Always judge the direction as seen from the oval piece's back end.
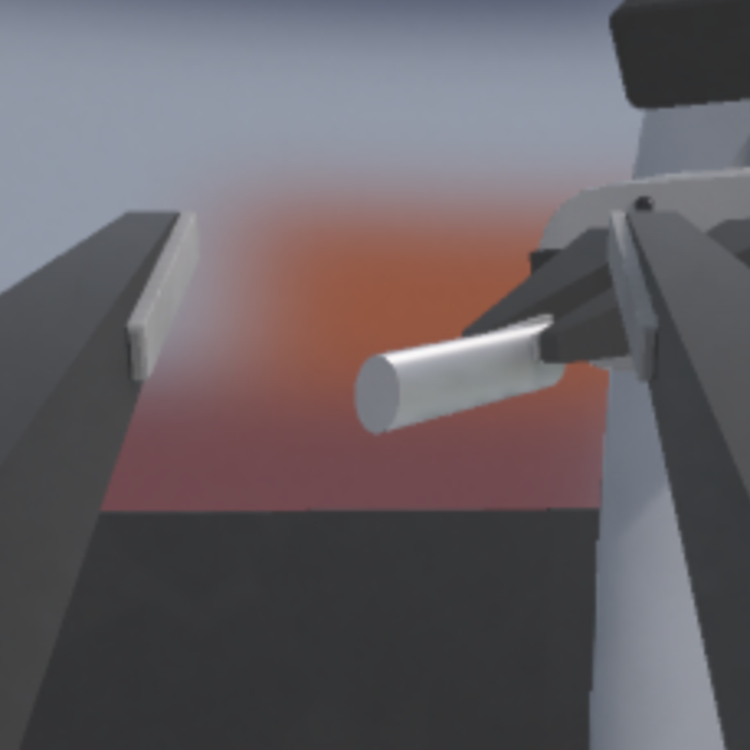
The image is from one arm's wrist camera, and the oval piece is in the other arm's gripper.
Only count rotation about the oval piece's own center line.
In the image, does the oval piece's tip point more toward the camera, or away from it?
toward
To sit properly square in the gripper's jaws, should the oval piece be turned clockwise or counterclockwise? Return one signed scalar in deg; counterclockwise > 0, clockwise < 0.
-9
